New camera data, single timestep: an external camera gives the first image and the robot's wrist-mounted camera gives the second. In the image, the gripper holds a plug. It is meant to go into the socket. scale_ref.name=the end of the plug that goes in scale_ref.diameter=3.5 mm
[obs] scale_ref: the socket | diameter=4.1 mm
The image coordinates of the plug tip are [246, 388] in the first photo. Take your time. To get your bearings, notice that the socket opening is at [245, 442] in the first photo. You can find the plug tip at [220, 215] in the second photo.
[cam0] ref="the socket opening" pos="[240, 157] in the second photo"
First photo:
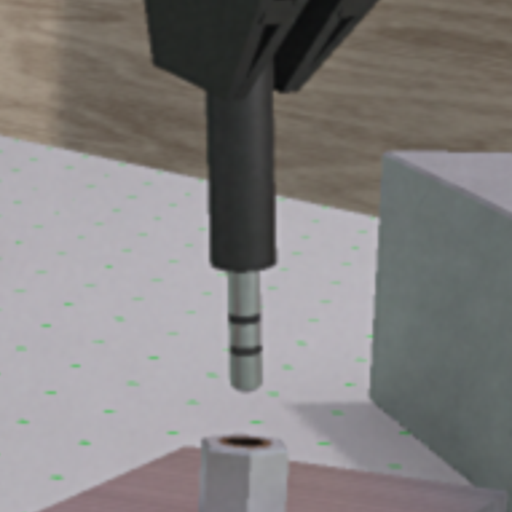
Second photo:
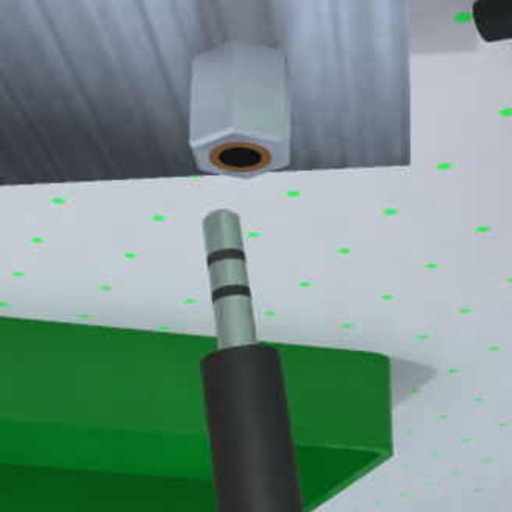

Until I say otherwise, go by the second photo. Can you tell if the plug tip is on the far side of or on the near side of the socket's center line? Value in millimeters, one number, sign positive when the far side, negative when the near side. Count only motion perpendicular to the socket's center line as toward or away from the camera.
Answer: 1
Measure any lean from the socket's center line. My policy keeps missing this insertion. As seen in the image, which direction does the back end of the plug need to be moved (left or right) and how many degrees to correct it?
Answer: Left, 9 degrees
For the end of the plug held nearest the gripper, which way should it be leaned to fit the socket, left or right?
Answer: left
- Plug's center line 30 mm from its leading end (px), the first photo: [239, 115]
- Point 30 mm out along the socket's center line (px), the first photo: [259, 162]
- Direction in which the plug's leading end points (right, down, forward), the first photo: [0.03, 0.95, 0.31]
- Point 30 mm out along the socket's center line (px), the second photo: [233, 478]
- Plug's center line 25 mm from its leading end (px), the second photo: [257, 483]
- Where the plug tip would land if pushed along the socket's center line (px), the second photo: [221, 162]
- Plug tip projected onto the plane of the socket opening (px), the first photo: [243, 438]
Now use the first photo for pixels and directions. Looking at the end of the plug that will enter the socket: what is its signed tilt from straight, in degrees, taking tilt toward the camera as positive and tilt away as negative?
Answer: -8°
